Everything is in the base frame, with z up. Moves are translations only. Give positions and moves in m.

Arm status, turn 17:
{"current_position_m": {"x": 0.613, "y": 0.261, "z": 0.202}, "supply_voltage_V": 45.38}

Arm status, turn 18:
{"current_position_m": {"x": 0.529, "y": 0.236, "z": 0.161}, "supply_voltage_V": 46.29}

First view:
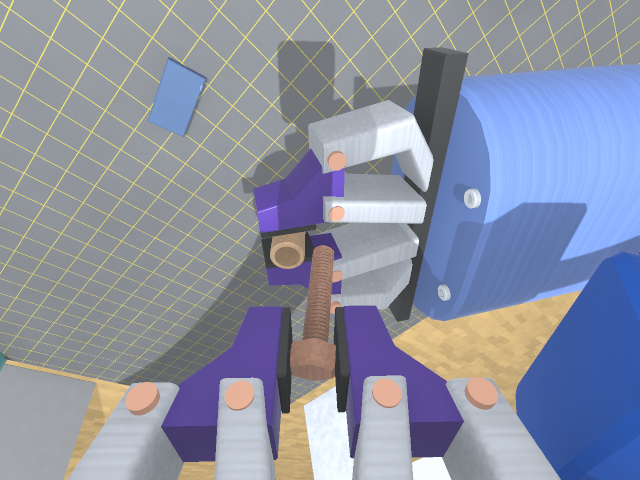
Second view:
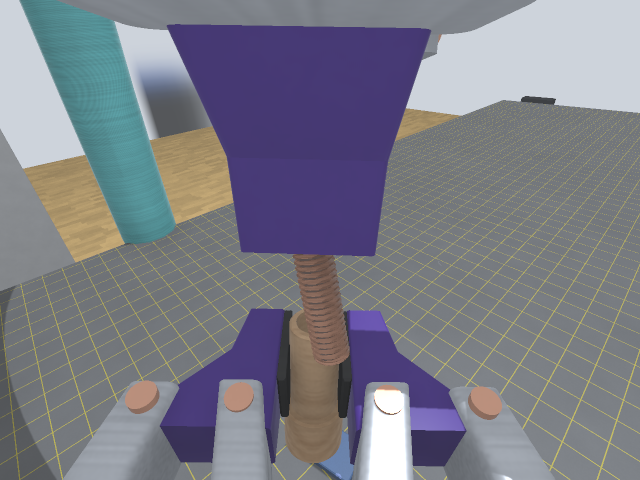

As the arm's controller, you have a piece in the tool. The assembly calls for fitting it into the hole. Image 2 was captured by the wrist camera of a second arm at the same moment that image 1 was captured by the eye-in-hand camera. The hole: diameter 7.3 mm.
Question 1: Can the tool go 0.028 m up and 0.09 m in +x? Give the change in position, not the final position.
{"x": 0.090, "y": 0.000, "z": 0.028}

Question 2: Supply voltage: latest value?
46.29 V

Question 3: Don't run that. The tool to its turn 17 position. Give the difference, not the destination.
{"x": 0.084, "y": 0.025, "z": 0.041}
